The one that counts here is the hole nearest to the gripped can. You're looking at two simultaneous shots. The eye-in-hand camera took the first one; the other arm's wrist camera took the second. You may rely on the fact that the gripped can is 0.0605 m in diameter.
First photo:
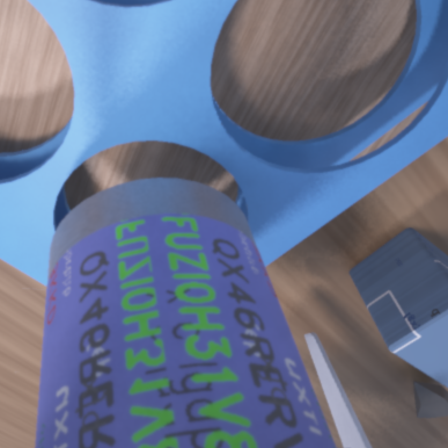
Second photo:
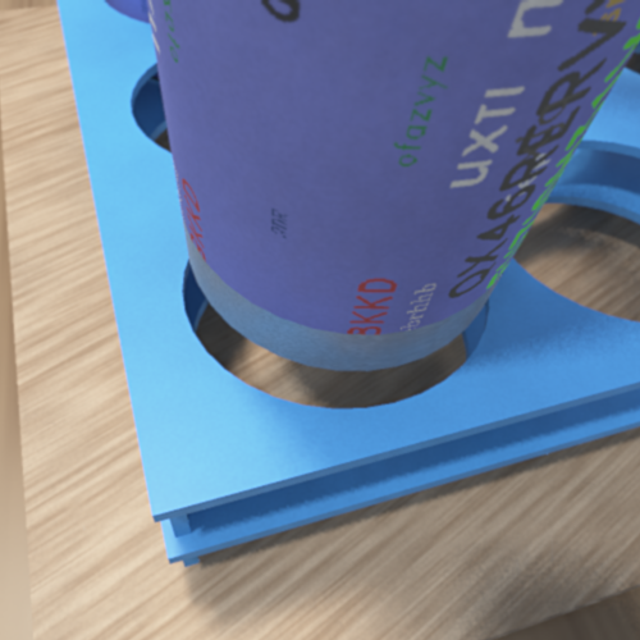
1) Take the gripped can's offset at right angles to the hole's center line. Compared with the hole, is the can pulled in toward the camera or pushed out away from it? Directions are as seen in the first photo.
Pulled in
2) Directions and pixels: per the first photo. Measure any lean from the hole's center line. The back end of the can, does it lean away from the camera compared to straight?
Yes
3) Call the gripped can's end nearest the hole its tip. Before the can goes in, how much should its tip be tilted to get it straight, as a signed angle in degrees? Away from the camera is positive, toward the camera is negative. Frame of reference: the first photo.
+8°
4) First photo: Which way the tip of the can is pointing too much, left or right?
It points too much to the left.
